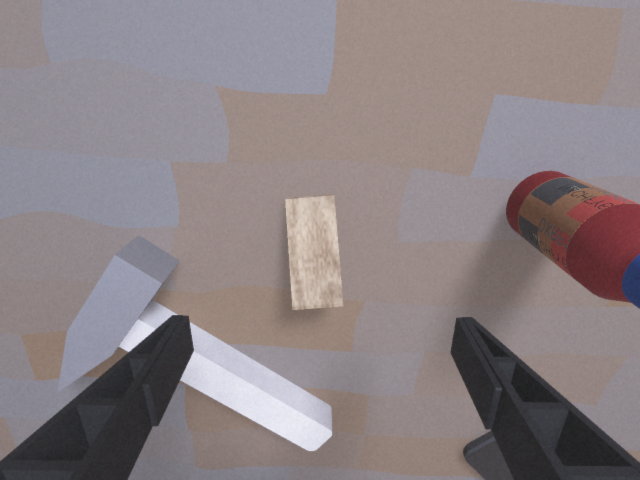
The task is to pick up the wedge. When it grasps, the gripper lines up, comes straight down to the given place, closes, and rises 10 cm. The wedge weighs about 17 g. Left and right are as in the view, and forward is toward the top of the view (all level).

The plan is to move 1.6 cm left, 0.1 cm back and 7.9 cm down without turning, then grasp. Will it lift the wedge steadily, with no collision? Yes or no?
Yes

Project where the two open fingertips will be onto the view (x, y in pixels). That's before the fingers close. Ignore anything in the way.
[207, 252] and [384, 253]

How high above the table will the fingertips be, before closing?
0.8 cm
